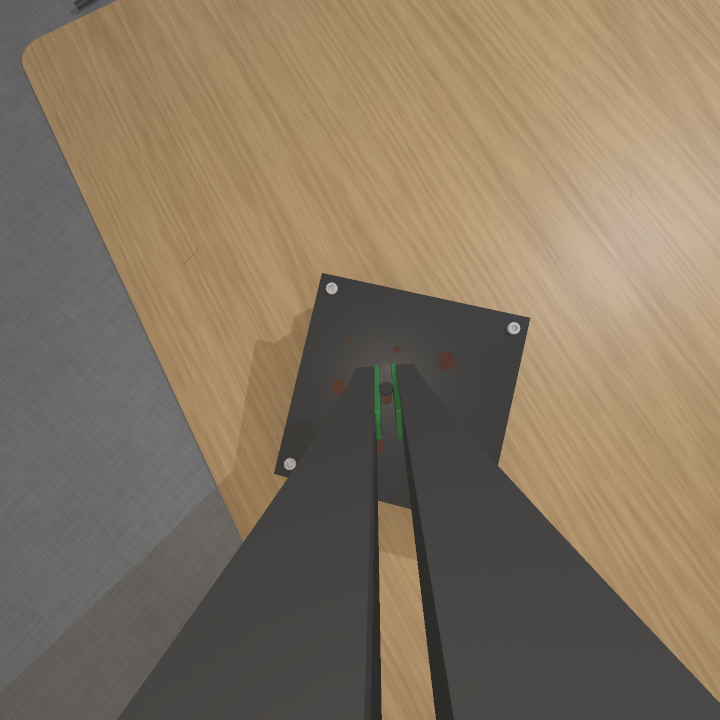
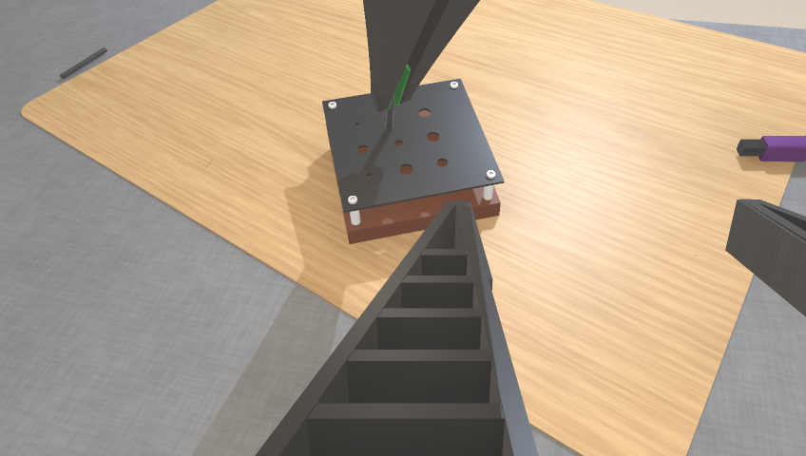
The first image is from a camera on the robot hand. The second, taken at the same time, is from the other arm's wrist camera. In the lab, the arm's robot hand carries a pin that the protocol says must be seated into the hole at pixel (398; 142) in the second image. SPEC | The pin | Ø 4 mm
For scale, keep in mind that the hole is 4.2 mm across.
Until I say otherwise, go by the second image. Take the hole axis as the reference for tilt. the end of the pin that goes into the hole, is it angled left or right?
left
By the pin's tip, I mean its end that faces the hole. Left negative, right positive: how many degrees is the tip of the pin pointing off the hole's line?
-4°
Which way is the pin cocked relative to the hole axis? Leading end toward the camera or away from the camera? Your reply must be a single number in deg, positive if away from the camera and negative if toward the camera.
8
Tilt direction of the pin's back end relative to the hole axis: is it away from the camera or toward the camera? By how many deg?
toward, 8°
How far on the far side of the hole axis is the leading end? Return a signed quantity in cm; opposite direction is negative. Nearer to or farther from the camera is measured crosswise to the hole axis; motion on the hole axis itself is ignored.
1.05
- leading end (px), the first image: x=385, y=368
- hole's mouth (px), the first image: x=385, y=398
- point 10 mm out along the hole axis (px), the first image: x=385, y=399
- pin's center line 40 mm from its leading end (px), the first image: x=386, y=386
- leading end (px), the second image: x=388, y=128
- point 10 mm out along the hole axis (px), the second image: x=397, y=129
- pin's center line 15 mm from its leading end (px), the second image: x=390, y=111
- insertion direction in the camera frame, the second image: [0.02, 0.59, 0.81]
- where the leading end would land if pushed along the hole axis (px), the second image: x=389, y=129
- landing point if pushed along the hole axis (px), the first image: x=385, y=368
